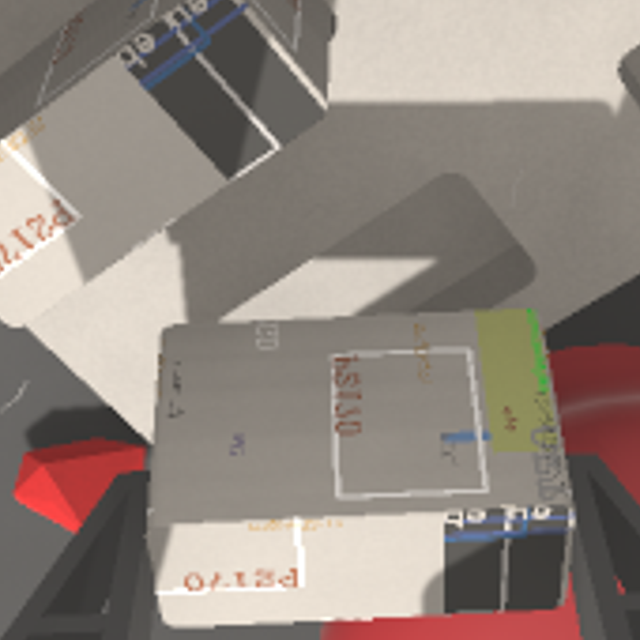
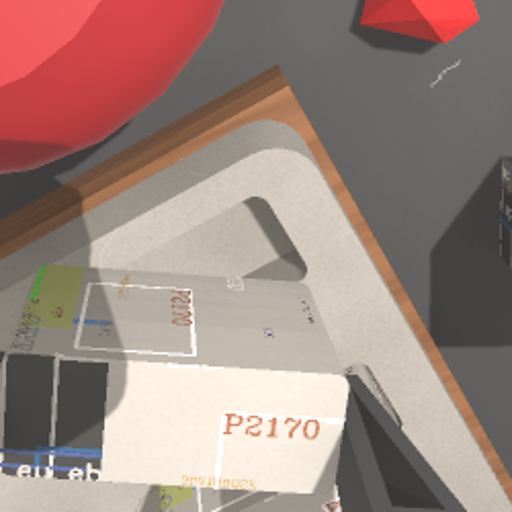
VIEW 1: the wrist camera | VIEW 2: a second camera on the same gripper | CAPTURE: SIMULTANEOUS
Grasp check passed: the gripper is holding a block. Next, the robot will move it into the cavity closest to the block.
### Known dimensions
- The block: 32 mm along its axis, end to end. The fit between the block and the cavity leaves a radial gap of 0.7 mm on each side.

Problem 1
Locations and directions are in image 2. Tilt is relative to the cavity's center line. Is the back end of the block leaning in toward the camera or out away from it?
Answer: toward
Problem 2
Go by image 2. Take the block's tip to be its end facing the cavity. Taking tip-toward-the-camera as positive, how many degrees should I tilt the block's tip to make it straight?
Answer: 9 degrees
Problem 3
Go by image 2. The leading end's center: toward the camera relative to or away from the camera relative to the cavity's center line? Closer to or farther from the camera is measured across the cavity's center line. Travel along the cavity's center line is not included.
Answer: Toward
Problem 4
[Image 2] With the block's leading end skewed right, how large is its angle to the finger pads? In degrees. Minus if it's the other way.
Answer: 0
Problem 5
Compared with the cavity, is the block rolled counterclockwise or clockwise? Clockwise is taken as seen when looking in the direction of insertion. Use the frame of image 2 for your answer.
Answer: Clockwise
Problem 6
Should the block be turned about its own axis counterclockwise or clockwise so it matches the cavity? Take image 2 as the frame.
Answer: Counterclockwise
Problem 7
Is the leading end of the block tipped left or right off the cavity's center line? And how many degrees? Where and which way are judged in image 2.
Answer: Right, 1°
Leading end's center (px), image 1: (353, 370)
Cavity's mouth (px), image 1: (348, 318)
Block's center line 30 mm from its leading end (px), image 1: (362, 558)
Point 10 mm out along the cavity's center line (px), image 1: (347, 363)
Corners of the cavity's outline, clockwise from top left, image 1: (159, 359), (456, 164), (545, 275), (254, 452)
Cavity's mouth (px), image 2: (171, 295)
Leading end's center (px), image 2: (170, 322)
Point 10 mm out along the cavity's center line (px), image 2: (173, 327)
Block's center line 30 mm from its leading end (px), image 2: (171, 419)
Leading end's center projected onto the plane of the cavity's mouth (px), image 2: (168, 290)
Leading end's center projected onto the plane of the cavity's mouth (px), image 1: (353, 324)
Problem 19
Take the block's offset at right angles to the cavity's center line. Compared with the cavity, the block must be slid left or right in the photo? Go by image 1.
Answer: Left
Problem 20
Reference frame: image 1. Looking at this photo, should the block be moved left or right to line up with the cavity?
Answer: It should be moved left.
